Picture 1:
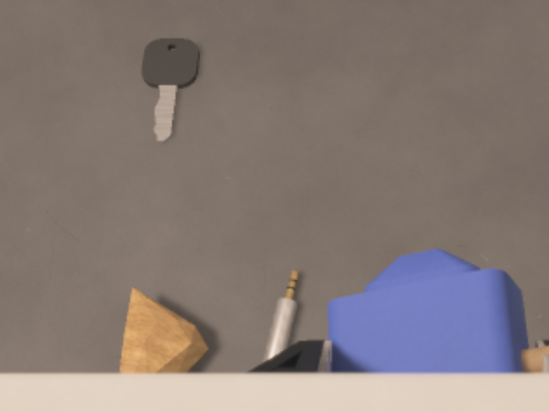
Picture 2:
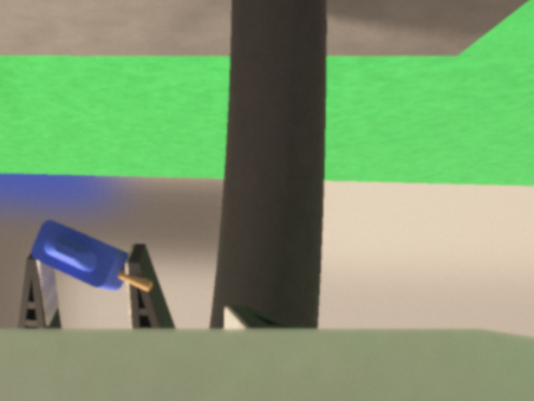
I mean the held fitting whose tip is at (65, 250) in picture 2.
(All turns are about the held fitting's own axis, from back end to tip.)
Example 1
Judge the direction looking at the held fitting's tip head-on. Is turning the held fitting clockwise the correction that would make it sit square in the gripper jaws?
no
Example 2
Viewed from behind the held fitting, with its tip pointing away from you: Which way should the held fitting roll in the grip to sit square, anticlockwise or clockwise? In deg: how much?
clockwise, 22 degrees
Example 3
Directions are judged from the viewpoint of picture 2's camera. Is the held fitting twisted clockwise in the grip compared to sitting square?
yes
